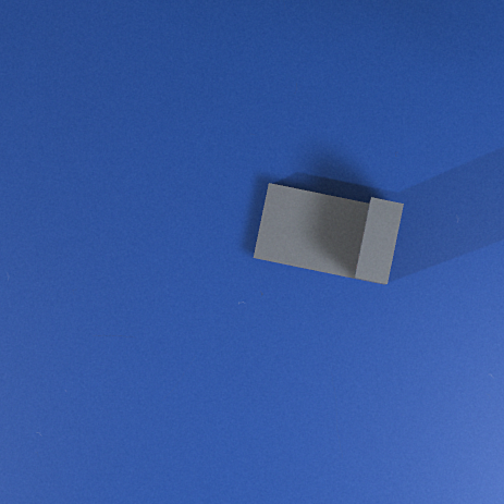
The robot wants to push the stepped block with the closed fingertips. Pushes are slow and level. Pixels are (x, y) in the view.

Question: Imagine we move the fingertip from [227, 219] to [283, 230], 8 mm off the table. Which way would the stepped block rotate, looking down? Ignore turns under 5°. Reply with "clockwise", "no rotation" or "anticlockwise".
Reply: no rotation
